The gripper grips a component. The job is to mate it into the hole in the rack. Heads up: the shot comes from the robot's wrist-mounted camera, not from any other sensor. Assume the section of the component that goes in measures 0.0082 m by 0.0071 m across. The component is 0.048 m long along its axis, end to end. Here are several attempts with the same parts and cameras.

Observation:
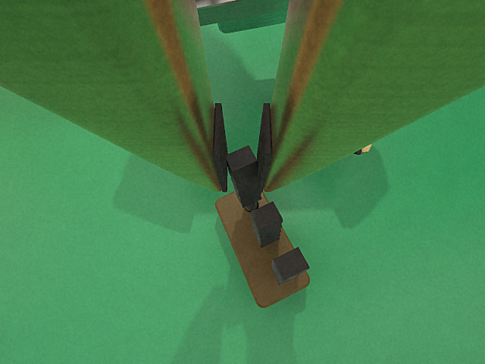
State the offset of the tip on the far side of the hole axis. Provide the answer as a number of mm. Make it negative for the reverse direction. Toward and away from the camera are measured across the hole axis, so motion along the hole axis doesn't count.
-0.1
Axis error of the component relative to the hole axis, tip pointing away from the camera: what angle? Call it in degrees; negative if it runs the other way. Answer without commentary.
0
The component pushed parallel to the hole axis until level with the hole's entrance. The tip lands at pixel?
(250, 205)

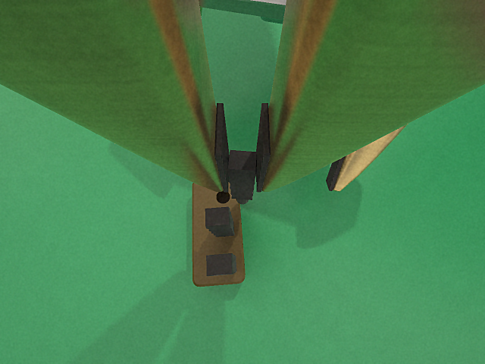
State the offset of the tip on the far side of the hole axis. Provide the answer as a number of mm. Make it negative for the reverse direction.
-5.3
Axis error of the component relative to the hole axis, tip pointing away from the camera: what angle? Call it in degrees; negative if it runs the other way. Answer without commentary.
0
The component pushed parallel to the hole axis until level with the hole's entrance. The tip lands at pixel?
(242, 201)

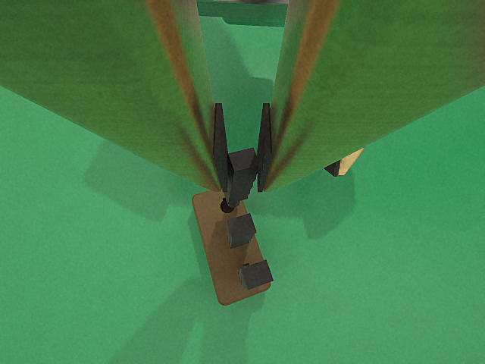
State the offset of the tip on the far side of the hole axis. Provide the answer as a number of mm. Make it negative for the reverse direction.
1.3
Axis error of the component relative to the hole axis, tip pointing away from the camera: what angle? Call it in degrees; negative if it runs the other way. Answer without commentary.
-2
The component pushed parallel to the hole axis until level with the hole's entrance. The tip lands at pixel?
(233, 204)

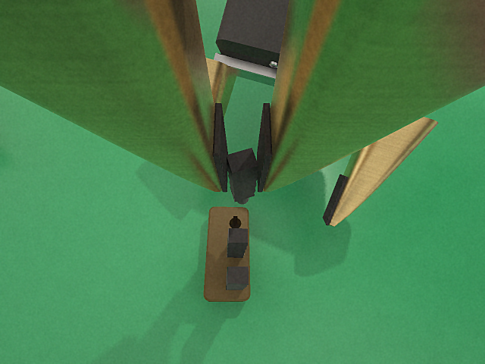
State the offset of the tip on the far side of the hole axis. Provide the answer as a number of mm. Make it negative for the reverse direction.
2.1
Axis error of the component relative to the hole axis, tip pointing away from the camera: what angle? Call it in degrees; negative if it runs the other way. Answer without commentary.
9
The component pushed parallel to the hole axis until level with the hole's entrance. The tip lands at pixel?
(238, 220)

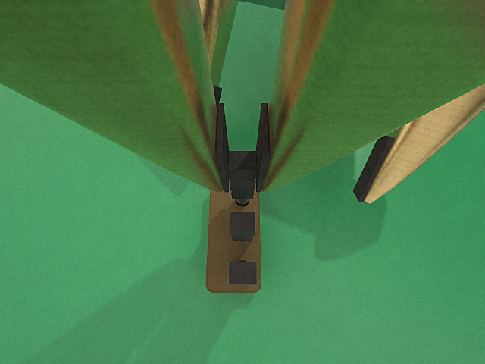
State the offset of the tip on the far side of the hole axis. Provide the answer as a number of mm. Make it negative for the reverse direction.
0.0
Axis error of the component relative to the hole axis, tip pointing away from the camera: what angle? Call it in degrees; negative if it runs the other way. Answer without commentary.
0
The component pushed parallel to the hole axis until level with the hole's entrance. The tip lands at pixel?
(242, 199)

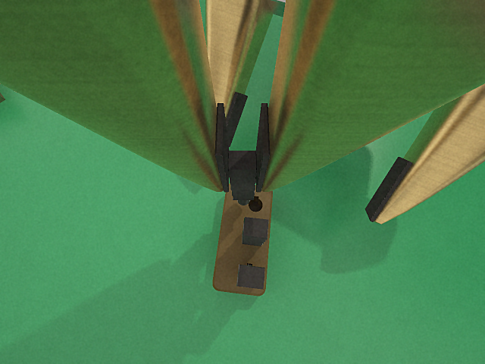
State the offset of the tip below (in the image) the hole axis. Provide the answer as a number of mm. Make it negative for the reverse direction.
-1.1
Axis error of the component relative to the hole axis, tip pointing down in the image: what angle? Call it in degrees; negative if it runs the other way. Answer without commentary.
1
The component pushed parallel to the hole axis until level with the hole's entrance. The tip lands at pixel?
(243, 203)

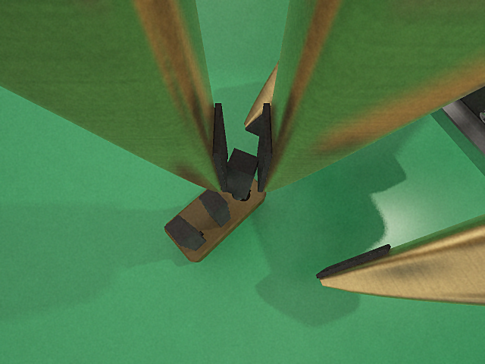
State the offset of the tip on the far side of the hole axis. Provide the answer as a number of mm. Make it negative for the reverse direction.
-2.6
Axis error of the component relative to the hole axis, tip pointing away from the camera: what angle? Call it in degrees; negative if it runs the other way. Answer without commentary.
3
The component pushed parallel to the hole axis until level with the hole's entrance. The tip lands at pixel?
(238, 199)
